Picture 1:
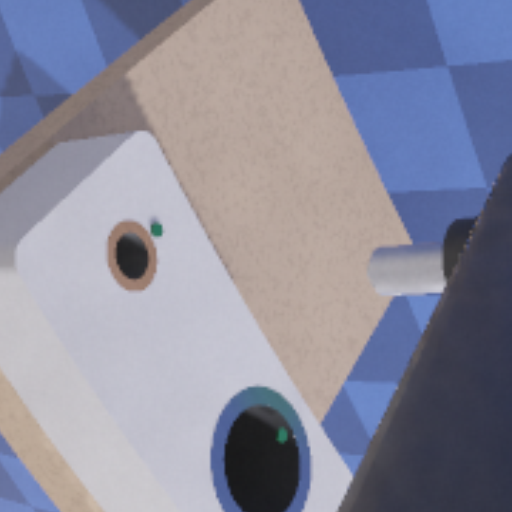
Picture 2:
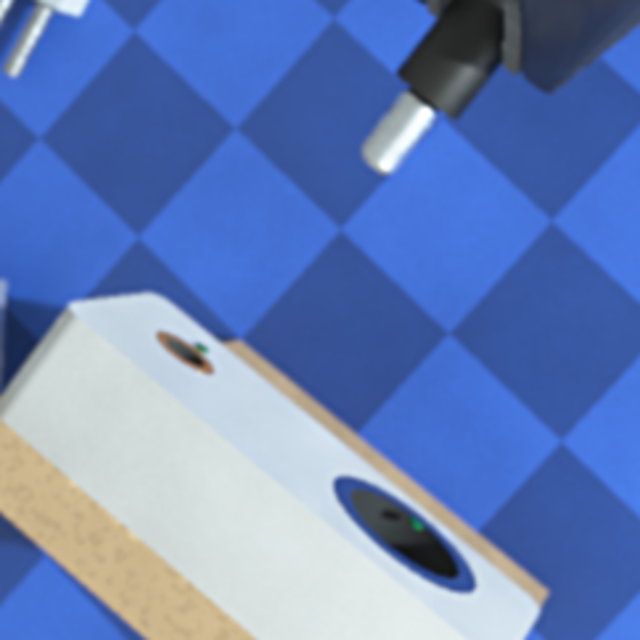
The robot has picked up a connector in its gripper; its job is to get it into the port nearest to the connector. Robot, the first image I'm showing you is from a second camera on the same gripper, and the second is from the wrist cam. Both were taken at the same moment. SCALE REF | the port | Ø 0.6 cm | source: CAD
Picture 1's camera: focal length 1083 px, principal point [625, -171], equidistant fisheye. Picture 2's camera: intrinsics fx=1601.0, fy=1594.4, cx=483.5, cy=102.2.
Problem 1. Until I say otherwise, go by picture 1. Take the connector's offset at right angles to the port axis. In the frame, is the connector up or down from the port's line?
It's down from the line in the frame.

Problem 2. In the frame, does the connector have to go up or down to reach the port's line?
It has to go up in the frame.

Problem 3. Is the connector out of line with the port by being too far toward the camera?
No

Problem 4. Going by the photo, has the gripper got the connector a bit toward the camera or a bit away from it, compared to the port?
A bit away from the camera, 3 mm.
